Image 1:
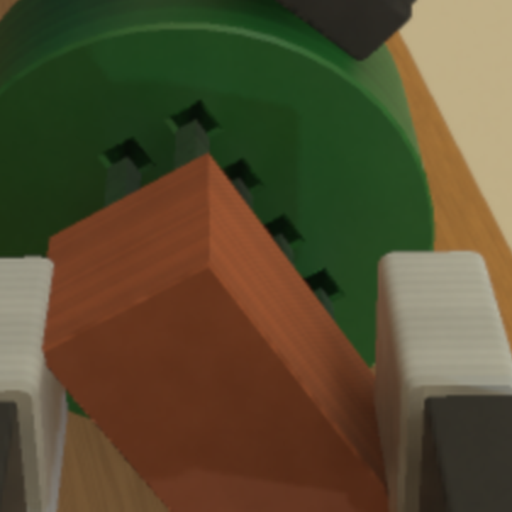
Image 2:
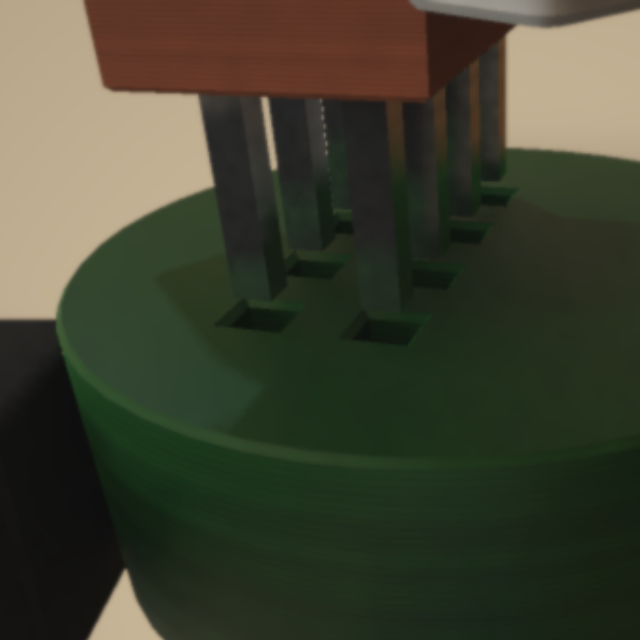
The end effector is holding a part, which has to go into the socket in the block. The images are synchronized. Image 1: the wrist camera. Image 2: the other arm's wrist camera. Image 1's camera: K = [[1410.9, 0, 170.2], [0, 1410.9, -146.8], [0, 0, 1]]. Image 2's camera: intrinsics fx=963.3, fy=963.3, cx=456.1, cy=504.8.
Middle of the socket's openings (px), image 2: (387, 247)
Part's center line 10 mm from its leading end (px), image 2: (377, 70)
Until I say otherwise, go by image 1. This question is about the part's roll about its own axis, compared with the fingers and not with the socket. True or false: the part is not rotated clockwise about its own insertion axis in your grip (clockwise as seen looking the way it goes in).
True
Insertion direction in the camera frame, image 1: [0.02, -0.38, 0.93]
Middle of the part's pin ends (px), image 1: (222, 237)
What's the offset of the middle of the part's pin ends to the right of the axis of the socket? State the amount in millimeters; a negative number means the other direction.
-0.2
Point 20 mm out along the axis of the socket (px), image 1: (228, 366)
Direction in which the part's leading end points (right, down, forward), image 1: [0.01, -0.38, 0.93]
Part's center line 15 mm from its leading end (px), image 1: (226, 339)
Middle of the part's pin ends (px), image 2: (388, 226)
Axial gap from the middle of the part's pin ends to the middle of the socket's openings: 1.5 mm
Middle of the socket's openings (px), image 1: (224, 227)
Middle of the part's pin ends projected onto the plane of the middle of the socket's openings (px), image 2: (390, 247)
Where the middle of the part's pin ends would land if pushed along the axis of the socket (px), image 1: (222, 228)
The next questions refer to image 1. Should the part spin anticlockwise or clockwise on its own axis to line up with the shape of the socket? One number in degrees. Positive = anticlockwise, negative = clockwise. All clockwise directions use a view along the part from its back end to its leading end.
0.0
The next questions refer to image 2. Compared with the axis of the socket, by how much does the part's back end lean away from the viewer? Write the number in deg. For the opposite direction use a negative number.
+0.1
